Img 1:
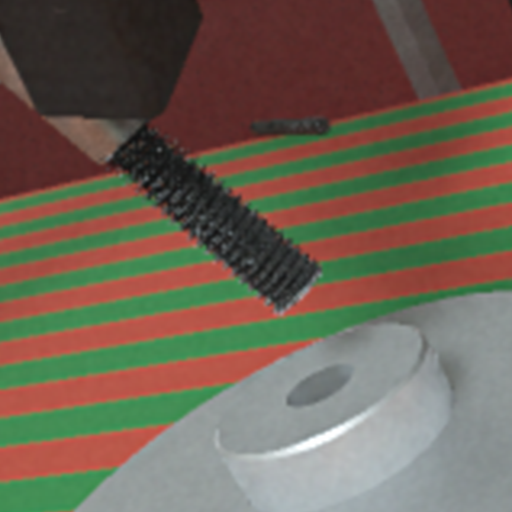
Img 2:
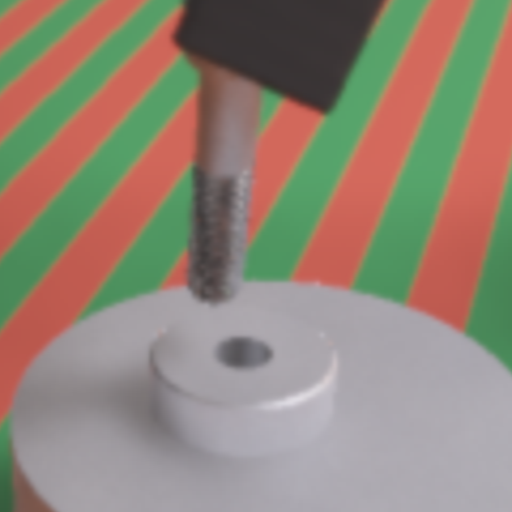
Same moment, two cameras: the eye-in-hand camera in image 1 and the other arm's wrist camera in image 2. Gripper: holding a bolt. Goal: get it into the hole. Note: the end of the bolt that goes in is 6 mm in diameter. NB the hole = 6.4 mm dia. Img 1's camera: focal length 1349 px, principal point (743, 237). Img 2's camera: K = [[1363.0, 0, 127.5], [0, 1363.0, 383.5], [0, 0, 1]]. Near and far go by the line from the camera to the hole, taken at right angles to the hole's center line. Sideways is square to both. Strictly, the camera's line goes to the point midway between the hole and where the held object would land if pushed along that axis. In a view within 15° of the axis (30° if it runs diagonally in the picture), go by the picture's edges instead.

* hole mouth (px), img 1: (320, 385)
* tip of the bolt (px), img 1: (300, 291)
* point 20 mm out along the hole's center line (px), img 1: (212, 192)
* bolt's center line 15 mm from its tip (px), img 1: (166, 175)
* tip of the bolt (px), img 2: (213, 284)
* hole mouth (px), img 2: (242, 352)
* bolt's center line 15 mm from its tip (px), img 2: (222, 186)
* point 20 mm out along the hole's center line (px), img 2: (251, 184)
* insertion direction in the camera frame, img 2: [0.00, 0.83, 0.56]
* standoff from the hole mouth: 7.9 mm
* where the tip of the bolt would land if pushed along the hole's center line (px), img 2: (211, 347)
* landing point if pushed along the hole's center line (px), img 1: (339, 362)

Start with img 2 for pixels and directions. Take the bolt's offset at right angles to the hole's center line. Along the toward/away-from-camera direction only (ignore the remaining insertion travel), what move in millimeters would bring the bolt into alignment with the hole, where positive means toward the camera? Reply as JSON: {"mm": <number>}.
{"mm": 0.9}

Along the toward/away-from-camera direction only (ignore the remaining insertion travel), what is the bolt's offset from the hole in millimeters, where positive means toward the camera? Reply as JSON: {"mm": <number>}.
{"mm": -0.9}

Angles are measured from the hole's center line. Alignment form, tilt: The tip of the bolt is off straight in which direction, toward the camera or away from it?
The tip is off straight by 22° away from the camera.

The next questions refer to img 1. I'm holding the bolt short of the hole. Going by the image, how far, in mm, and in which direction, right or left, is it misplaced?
2.4 mm, right

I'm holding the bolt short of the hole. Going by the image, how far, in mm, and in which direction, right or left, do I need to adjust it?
2.4 mm, left
